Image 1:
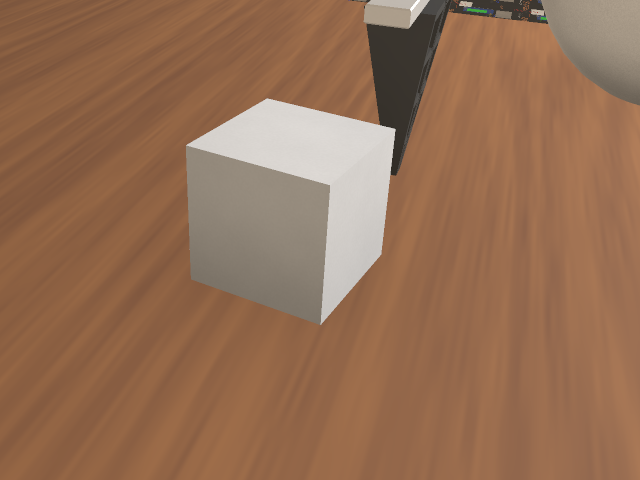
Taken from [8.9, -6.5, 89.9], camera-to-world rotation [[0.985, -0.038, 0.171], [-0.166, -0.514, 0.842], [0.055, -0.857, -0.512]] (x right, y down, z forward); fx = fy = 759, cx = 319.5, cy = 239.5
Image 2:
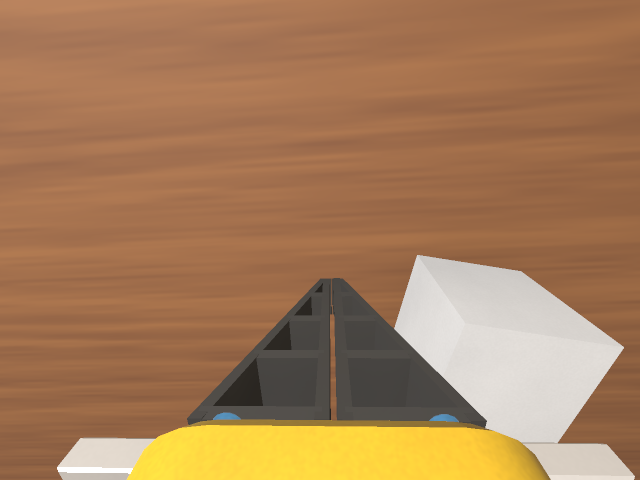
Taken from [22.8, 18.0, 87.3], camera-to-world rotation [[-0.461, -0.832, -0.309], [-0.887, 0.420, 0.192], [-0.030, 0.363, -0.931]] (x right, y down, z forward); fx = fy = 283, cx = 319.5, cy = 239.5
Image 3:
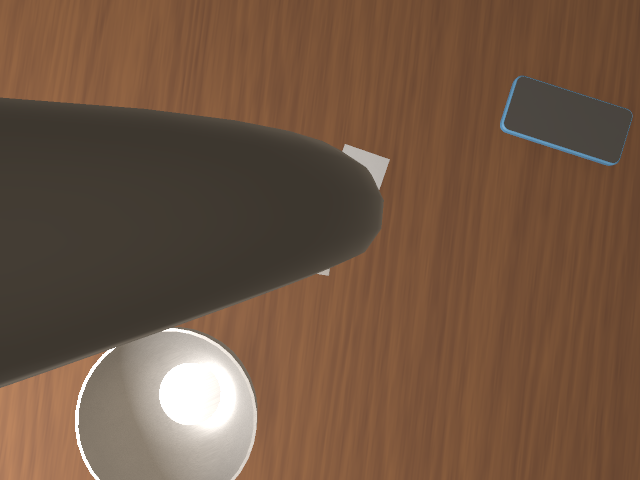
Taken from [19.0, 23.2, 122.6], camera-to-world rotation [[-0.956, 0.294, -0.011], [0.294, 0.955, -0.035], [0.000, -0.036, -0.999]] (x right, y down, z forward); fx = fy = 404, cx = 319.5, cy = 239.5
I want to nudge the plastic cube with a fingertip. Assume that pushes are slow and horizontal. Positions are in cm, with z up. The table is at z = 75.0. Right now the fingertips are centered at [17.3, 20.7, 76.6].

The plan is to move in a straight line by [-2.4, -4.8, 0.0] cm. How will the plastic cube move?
It slides, and turns clockwise by about 35° (seen from above).

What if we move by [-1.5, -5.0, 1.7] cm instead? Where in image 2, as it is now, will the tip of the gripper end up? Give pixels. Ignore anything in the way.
[477, 284]
